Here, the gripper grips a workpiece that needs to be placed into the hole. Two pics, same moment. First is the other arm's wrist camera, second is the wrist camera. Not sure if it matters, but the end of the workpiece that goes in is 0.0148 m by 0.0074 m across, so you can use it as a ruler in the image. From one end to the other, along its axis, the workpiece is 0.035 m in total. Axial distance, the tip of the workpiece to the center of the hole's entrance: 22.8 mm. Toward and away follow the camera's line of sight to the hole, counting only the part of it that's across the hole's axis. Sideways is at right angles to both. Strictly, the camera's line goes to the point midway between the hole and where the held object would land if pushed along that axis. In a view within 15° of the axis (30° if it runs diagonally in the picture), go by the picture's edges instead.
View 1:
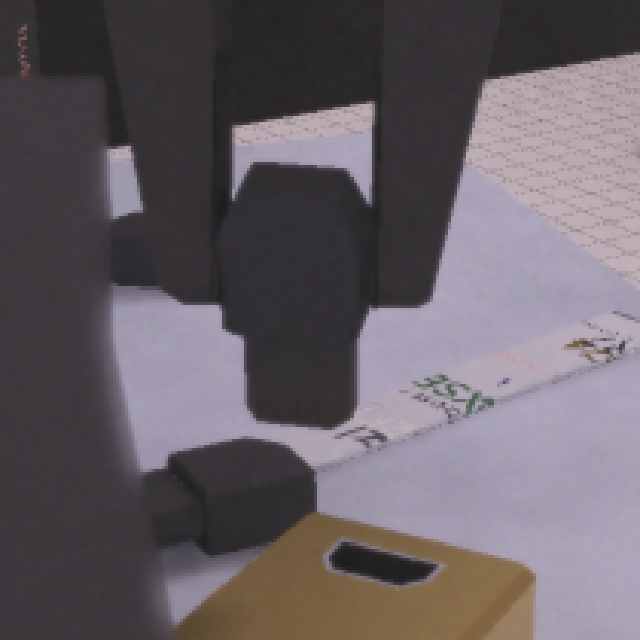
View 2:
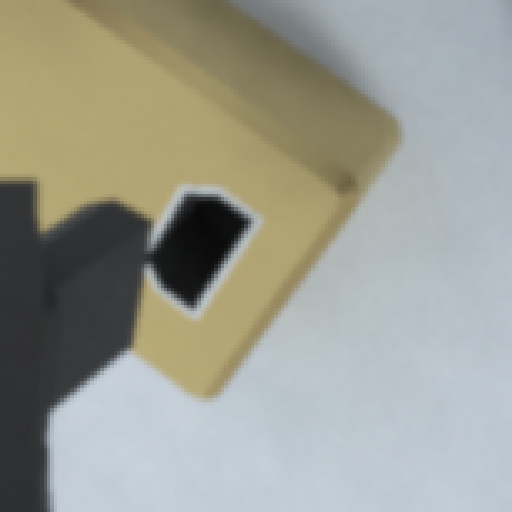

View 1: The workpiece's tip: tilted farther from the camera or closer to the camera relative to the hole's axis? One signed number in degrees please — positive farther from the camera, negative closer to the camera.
10
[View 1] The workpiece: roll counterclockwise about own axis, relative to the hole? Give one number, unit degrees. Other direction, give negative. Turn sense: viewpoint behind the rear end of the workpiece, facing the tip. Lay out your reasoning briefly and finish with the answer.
Across its tip, its midline runs from (247, 405) to (353, 417)
Matched to the hole, that would run from (253, 397) to (347, 426)
So it's rolled about 17° counterclockwise
=> 17
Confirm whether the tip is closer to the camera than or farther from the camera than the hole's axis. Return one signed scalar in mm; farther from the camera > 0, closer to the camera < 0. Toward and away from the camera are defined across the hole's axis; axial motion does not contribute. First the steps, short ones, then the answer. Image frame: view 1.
View 1: tip at (300, 411), hole at (378, 565)
View 2: tip at (112, 266), hole at (194, 246)
Let g be the gap along the axis, d the offset away from view 1's camera, and s the offset to the right in view 1
s ≈ -10.7 mm
In view 1 it looks 21.0 mm out along the axis: 0.87 g + 0.49 d + 0.01 s = 21.0
In view 2 it looks -4.4 mm across the axis (right is positive): 0.81 d + 0.59 s = -4.4
Solving: g = 22.9 mm, d = 2.4 mm
=> 2.4
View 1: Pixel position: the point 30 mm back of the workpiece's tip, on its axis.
(295, 217)
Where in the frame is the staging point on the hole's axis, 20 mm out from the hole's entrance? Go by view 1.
(378, 436)
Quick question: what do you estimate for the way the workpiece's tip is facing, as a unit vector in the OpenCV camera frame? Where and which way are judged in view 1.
[0.04, 0.79, 0.61]
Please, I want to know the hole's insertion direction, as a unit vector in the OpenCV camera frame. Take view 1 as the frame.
[0.03, 0.89, 0.46]
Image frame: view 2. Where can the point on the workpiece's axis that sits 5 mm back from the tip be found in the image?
(78, 290)
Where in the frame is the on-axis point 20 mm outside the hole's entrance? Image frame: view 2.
(110, 341)
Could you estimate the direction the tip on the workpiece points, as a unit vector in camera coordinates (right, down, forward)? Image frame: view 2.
[0.60, -0.44, 0.66]
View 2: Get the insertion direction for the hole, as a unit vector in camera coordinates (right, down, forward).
[0.45, -0.49, 0.75]
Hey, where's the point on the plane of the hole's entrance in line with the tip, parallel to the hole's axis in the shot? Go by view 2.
(212, 162)
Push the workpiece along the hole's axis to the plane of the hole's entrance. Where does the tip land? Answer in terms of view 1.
(302, 557)
